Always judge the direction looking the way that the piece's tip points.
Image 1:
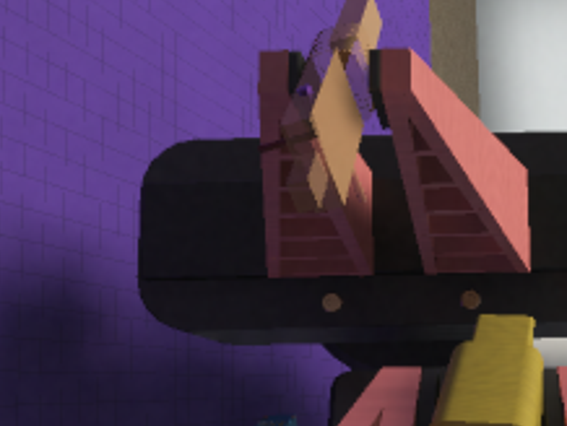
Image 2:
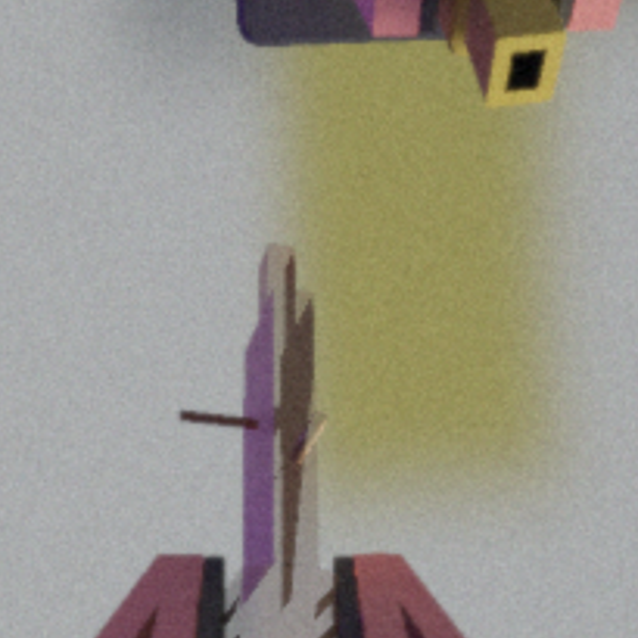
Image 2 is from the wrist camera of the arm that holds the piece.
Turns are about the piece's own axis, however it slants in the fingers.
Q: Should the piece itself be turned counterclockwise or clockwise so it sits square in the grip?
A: Counterclockwise
